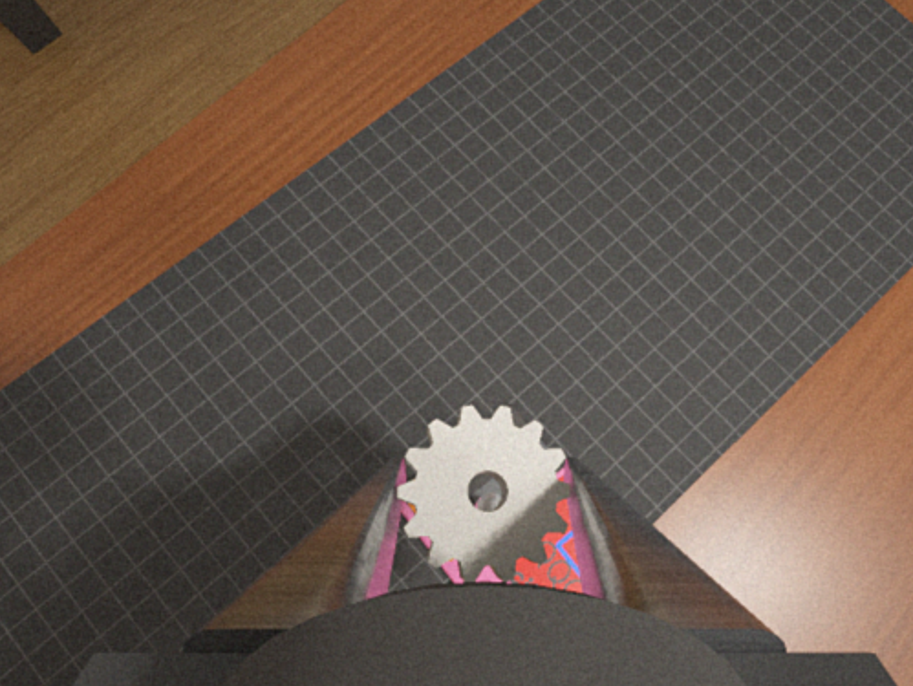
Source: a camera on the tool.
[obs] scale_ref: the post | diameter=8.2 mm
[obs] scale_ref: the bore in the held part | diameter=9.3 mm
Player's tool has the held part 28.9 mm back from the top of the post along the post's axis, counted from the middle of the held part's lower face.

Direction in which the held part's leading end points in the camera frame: [-0.15, 0.21, 0.97]
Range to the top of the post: 15.4 cm
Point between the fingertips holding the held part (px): (484, 468)

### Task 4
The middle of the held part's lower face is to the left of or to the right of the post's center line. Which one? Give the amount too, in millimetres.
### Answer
4 mm left

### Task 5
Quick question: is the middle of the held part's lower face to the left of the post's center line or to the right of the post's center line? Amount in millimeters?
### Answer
4 mm left

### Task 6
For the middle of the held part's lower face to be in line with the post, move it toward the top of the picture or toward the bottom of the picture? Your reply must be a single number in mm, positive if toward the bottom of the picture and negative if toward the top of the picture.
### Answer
3
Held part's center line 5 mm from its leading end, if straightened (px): (482, 492)
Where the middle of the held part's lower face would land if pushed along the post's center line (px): (478, 497)
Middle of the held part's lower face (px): (481, 493)
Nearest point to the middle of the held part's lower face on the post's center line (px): (498, 504)
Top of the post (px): (491, 506)

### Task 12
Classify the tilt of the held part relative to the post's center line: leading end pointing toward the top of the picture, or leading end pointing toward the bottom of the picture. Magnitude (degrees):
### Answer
1° down
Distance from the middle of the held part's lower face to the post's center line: 5 mm
